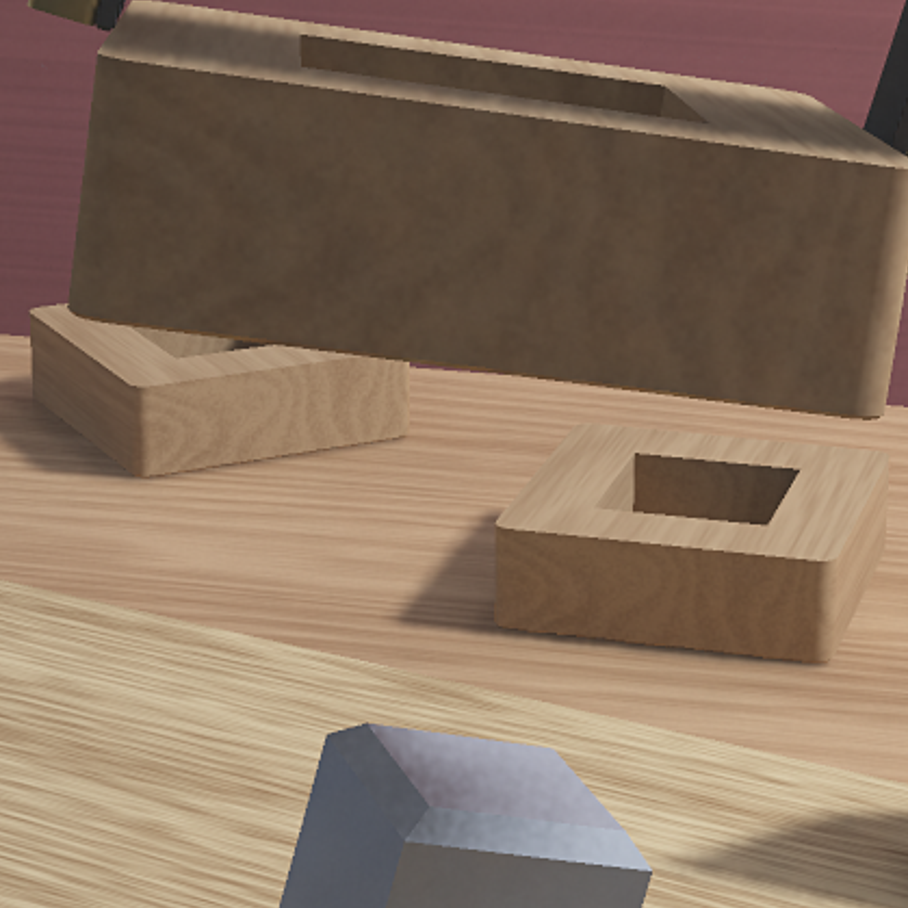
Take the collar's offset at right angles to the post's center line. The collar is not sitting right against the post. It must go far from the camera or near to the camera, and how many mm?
Far from the camera, by 4.4 mm.
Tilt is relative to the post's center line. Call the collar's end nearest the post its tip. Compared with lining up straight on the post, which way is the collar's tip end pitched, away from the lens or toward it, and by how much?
Toward the lens, 2°
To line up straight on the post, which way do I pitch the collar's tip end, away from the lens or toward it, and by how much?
Away from the lens, 2°
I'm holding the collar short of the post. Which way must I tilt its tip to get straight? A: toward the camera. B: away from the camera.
B
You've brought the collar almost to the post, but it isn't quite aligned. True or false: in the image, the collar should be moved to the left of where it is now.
False
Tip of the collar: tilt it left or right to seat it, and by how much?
Left by 7°
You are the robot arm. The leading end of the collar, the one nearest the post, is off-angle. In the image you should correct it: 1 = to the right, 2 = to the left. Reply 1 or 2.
2
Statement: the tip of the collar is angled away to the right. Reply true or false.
true
